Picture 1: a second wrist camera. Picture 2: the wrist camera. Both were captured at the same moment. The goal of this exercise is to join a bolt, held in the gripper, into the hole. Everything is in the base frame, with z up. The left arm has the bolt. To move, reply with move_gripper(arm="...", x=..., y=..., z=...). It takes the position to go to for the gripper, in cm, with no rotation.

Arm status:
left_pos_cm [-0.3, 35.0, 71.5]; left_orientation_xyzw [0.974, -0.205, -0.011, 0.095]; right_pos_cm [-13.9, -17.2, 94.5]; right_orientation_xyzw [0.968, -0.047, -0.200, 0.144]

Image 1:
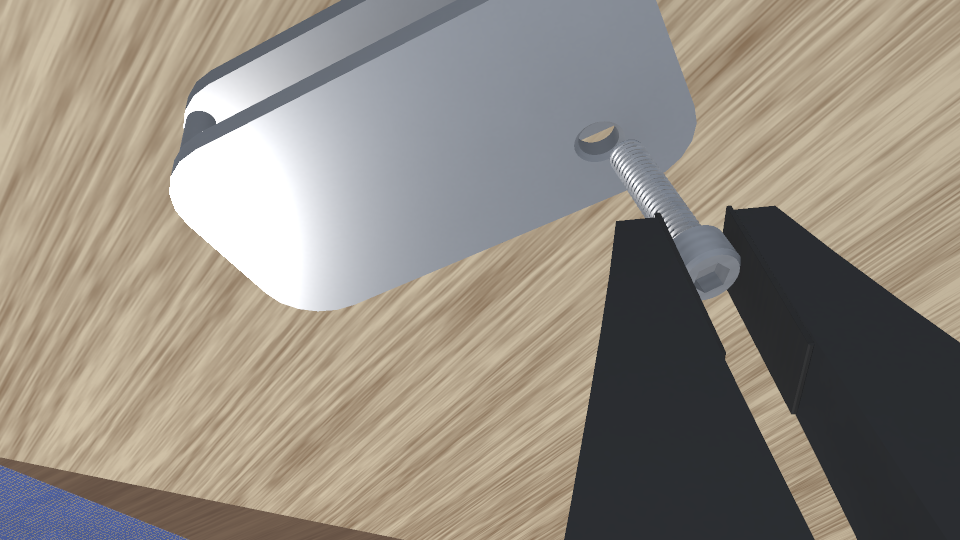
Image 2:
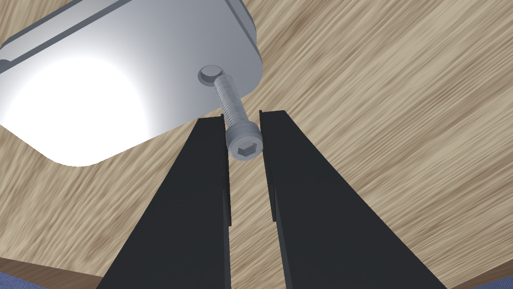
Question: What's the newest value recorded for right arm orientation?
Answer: [0.968, -0.047, -0.200, 0.144]

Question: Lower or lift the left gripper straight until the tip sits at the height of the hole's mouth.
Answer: move_gripper(arm="left", x=-0.3, y=35.0, z=71.1)

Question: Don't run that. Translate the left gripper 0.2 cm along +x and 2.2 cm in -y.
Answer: move_gripper(arm="left", x=-0.1, y=32.8, z=71.5)
